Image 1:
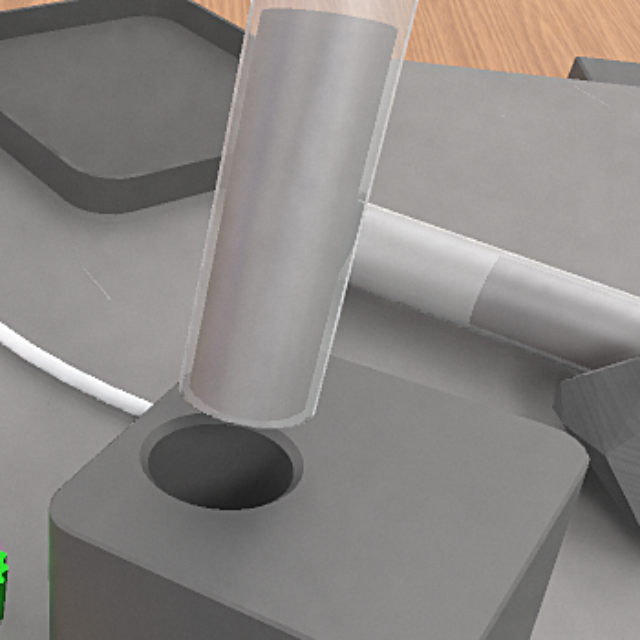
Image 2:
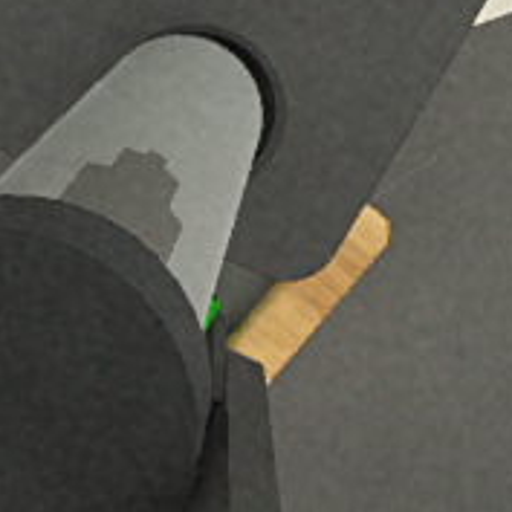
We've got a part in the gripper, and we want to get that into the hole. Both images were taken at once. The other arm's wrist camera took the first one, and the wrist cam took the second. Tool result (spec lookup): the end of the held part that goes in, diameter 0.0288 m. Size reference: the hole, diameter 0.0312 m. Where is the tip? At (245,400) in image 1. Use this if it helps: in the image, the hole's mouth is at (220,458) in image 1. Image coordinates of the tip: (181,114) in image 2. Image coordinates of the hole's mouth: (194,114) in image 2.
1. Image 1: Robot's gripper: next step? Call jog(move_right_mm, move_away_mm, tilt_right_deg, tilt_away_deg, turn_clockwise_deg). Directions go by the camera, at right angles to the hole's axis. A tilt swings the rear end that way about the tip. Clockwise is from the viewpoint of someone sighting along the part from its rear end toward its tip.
jog(-3.9, -3.4, -5, -10, 0)
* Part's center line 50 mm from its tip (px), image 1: (297,165)
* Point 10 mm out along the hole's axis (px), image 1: (224,420)
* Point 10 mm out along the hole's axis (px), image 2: (198,130)
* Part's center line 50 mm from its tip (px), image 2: (142,179)
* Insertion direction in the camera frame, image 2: [-0.13, -0.26, 0.96]
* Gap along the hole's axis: 13 mm
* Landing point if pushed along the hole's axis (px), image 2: (178,93)
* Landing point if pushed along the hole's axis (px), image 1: (240,451)
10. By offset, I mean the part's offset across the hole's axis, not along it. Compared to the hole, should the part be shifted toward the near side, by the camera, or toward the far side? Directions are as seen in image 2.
Toward the far side, 5 mm.
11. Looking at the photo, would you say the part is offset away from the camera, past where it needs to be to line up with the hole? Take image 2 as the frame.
No
